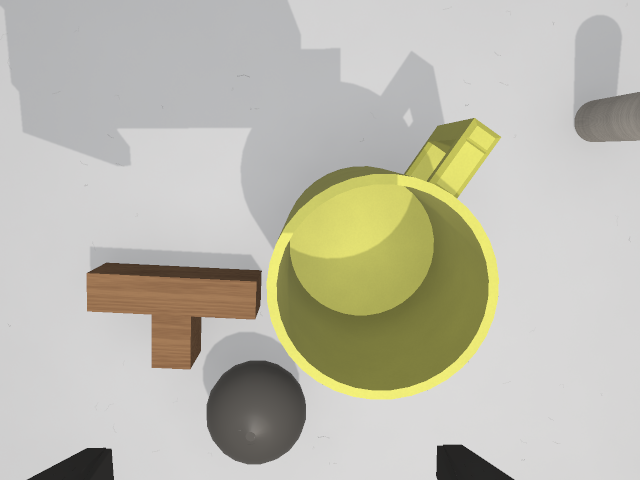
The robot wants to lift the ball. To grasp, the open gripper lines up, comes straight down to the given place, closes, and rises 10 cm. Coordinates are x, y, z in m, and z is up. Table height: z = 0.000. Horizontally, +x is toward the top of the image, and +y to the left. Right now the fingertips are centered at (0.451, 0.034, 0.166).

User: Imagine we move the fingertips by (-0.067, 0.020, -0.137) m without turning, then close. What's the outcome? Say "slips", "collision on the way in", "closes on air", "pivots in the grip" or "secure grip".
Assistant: secure grip
